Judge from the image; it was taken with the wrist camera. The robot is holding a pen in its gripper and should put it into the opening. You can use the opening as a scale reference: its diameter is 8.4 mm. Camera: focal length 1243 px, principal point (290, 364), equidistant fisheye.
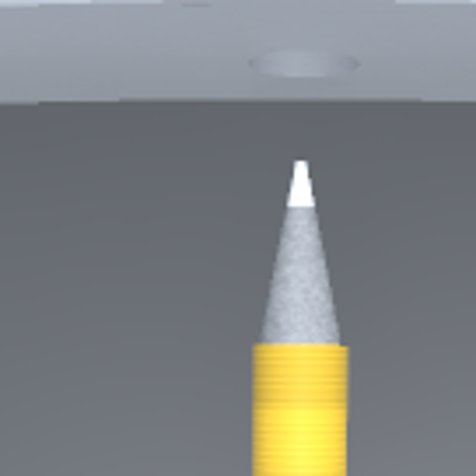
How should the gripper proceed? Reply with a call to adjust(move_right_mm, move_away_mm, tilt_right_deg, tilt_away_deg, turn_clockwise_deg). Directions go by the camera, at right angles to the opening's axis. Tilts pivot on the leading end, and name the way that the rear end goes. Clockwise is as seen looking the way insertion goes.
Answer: adjust(0.3, -10.4, 0, 0, 0)
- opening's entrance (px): (304, 64)
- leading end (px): (300, 162)
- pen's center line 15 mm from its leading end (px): (300, 341)
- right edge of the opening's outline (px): (359, 64)
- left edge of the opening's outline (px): (249, 64)
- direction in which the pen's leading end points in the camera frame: [0.00, -1.00, 0.01]
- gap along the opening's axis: 5.8 mm
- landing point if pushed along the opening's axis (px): (301, 94)
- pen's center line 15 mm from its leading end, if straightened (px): (300, 341)
